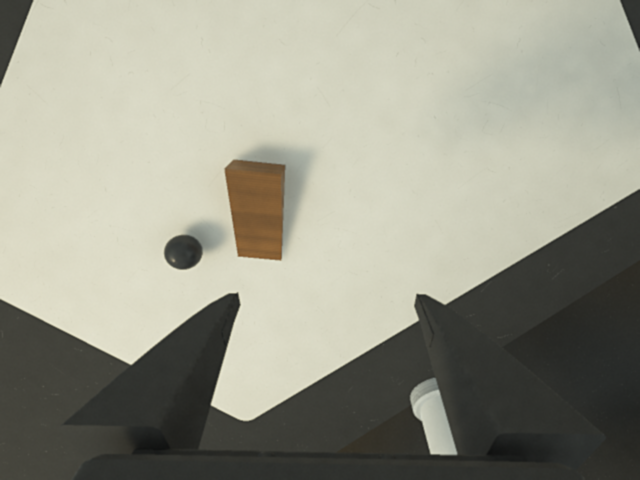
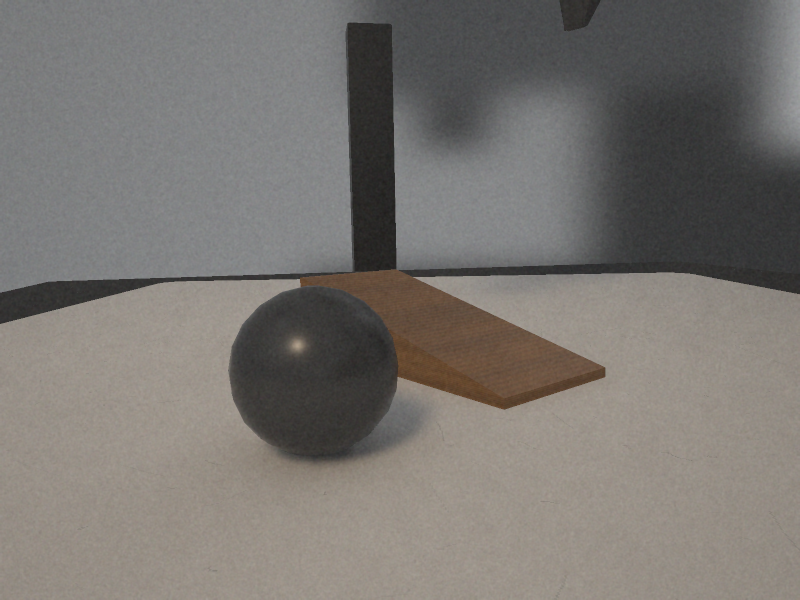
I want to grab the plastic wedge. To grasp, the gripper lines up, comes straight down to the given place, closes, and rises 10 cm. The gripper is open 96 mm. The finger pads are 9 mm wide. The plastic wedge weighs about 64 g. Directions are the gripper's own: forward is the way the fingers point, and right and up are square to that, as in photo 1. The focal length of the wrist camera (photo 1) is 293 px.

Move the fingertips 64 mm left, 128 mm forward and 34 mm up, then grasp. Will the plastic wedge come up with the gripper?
Yes
